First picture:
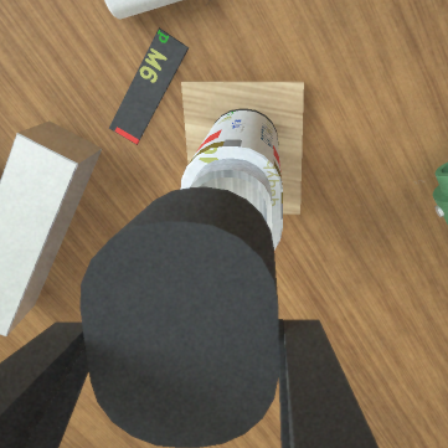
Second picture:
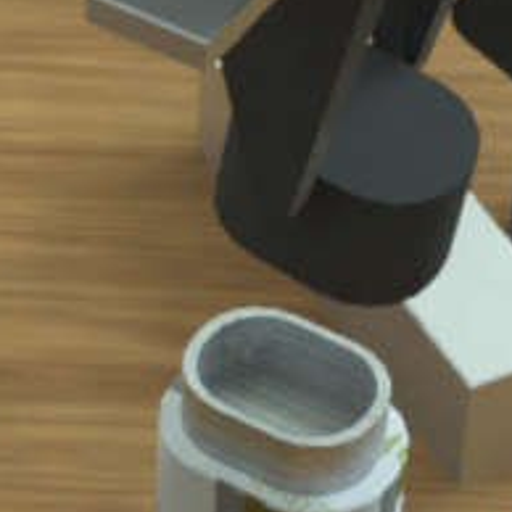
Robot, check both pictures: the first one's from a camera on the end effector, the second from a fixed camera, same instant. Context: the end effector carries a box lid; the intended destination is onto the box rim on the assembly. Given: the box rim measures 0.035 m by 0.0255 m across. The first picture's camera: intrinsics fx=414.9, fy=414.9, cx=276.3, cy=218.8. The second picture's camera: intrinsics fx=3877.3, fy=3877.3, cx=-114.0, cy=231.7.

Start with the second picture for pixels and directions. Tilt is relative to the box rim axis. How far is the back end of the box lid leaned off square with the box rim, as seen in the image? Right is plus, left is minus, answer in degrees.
6°
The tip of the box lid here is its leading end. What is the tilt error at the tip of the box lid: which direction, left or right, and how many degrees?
Left, 6°
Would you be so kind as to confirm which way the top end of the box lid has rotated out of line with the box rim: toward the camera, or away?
Toward
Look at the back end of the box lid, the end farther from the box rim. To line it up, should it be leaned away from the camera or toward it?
Away
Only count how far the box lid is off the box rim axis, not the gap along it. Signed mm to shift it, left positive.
5.5 mm
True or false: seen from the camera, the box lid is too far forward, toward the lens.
True
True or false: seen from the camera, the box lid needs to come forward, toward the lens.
False
